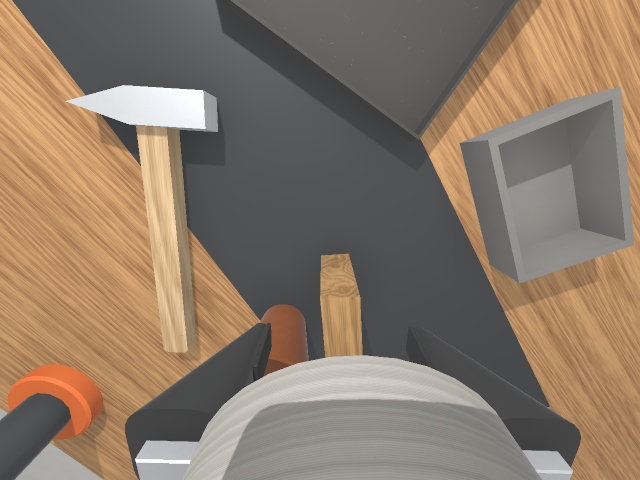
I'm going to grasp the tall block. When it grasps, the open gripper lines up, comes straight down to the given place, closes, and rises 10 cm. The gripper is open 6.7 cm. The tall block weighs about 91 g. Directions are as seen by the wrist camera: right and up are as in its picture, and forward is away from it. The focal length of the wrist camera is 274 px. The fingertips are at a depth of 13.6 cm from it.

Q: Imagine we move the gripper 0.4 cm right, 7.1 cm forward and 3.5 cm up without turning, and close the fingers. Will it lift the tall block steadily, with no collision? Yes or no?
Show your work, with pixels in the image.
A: Open fingertips: [293, 256] and [382, 258]
Their height above the table: 5.7 cm
Way in: clear.
Between the pads: nothing. They close 1.0 cm to the side of it.
Answer: No

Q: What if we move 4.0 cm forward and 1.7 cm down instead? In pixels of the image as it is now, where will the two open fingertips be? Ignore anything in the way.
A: [282, 338] and [387, 341]

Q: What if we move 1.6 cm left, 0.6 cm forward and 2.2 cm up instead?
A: [242, 288] and [371, 291]
